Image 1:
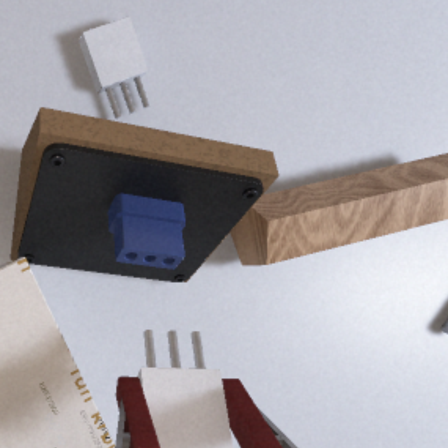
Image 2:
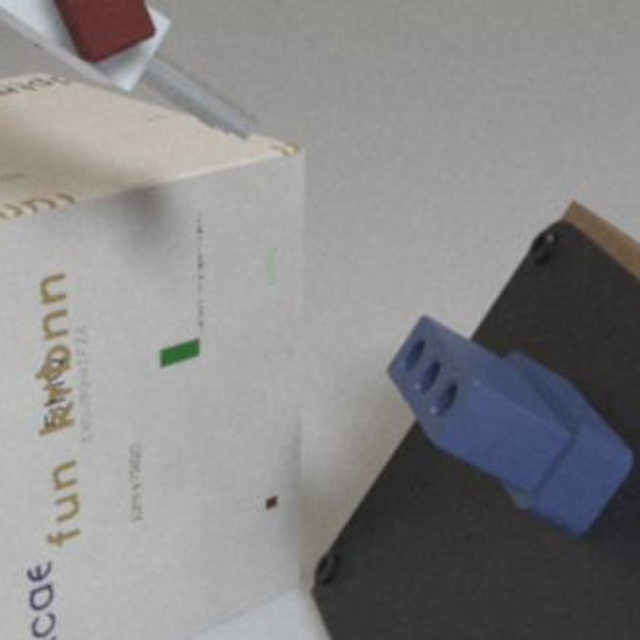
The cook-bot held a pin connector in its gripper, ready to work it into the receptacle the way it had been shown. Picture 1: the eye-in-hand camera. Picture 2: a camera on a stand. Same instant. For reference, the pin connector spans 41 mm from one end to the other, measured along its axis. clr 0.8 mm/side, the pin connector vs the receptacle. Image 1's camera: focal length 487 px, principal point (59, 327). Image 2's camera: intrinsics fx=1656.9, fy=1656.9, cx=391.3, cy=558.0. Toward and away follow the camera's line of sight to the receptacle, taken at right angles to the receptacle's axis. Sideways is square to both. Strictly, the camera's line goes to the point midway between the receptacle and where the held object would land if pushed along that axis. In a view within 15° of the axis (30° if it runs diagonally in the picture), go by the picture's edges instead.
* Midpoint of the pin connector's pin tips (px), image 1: (171, 332)
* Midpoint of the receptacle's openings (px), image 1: (150, 259)
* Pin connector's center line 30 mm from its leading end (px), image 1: (182, 418)
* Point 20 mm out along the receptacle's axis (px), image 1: (154, 303)
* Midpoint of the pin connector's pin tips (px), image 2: (233, 123)
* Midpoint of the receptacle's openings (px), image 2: (427, 376)
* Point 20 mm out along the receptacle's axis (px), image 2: (305, 307)
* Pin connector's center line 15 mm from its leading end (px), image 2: (129, 52)
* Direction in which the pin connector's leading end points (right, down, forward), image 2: [0.78, 0.44, 0.45]
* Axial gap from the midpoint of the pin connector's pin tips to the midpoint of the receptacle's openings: 40.0 mm
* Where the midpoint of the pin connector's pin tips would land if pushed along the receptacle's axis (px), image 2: (487, 276)
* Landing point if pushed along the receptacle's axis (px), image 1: (161, 235)
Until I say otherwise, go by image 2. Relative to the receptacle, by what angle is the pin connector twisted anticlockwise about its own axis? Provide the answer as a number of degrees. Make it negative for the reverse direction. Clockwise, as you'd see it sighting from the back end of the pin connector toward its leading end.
+10
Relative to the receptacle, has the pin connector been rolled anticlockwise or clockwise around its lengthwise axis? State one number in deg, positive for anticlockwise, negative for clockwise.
+10
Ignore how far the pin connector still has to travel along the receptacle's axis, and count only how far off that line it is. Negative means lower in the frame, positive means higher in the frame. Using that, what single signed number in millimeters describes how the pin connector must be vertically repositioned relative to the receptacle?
-15.4 mm
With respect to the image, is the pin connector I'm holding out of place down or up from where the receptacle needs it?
up
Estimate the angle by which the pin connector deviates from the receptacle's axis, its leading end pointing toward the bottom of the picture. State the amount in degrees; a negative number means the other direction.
+3
